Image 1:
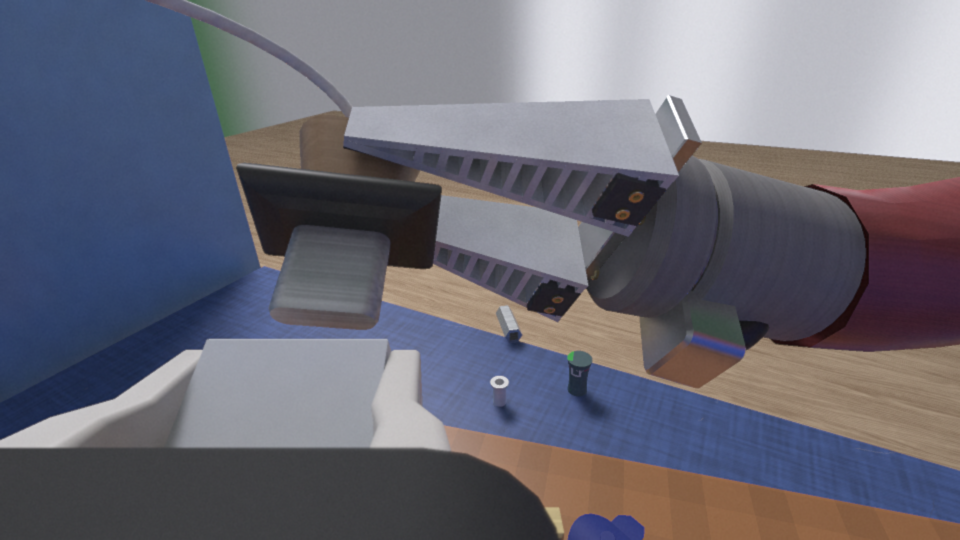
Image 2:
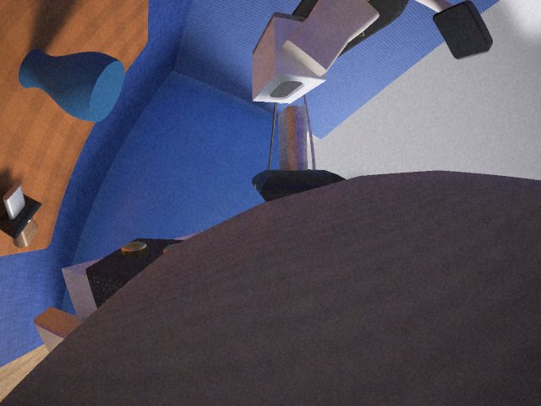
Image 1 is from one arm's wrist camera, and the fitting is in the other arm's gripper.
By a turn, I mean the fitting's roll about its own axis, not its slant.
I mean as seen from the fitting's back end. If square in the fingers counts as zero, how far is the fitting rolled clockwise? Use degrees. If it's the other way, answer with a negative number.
8
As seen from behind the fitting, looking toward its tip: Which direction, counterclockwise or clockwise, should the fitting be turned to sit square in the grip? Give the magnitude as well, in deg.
8° counterclockwise
